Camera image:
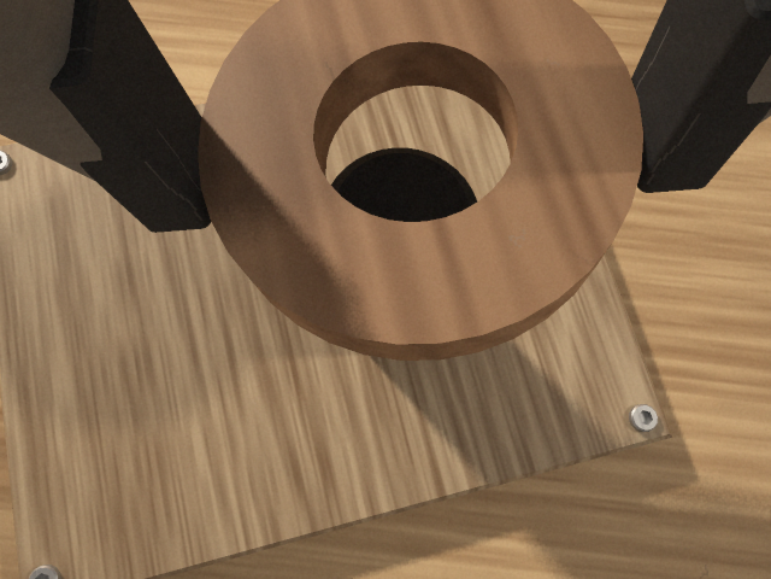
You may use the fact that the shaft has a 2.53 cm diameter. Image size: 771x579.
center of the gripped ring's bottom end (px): x=417, y=164
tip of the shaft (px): x=401, y=215
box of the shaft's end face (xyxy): [333, 153, 469, 280]
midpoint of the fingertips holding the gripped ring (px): x=416, y=162
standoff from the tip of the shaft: 0.0106 m
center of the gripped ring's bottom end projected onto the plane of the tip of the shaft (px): x=412, y=195

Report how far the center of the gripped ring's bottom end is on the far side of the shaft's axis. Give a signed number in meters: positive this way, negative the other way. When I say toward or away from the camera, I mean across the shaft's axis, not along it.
0.0035

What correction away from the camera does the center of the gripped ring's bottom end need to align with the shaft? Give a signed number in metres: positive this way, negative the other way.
-0.0035

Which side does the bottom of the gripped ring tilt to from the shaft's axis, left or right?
right

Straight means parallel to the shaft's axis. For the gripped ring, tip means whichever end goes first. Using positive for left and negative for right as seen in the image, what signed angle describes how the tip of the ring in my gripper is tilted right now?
-6°

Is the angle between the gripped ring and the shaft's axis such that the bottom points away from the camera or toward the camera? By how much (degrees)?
toward, 1°

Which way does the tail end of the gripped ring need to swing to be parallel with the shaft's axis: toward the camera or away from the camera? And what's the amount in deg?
toward, 1°
